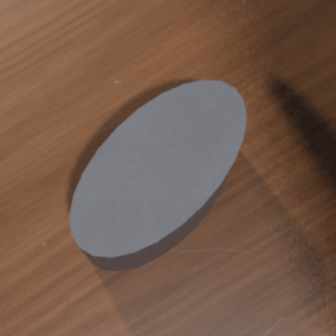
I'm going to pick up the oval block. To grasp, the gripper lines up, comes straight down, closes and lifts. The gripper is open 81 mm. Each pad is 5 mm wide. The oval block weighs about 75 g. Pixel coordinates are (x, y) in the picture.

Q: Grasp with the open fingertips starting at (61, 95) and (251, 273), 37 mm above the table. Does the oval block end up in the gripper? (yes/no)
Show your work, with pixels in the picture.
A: Way in: clear.
The fingers overlap it by 8 mm from their tips.
Width at the pads: 34 mm
Once gripped, the pads press on it head-on.
Weight: about 75 g
Center of mass: (159, 181), 4 mm horizontally from the middle of where it's gripped
The pads can hold that.
Answer: yes
